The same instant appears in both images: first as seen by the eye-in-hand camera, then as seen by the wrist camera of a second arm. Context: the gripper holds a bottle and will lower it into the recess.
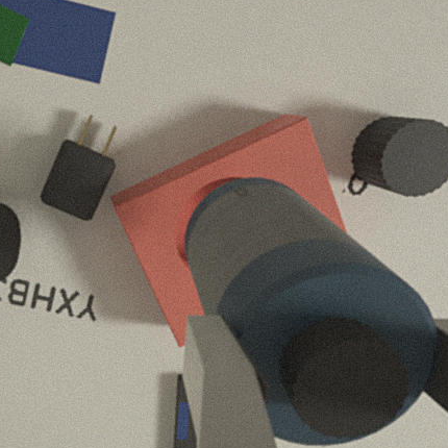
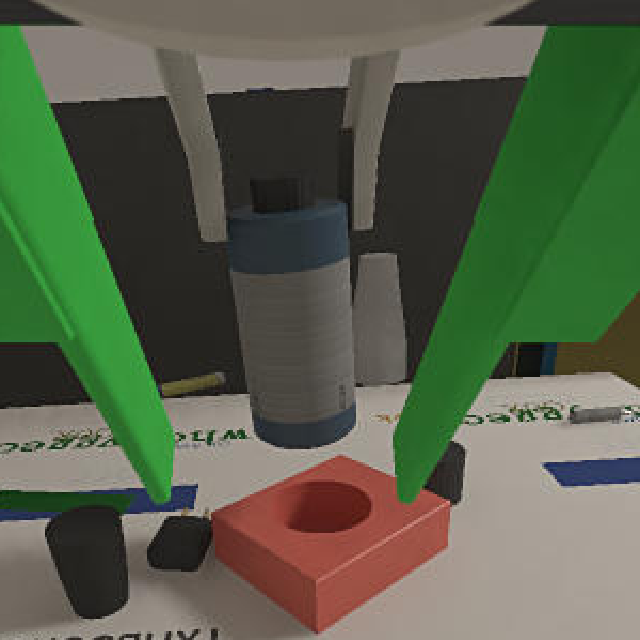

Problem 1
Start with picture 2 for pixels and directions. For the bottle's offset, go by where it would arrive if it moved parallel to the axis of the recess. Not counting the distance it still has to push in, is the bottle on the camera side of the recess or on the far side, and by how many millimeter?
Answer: On the far side, 6 mm.
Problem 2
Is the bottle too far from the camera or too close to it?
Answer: Too far from the camera, by 6 mm.
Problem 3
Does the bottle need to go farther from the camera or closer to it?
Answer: Closer to the camera, by 6 mm.
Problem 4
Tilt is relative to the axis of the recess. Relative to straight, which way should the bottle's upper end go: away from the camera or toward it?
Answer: Its upper end should go away from the camera.
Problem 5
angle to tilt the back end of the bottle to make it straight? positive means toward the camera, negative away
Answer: -5°
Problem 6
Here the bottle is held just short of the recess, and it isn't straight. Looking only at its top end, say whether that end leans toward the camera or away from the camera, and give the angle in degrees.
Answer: Toward the camera, 5°
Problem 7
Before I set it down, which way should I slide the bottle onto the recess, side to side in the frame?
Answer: Right
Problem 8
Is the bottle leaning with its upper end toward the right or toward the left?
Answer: Its upper end is leaning toward the left.
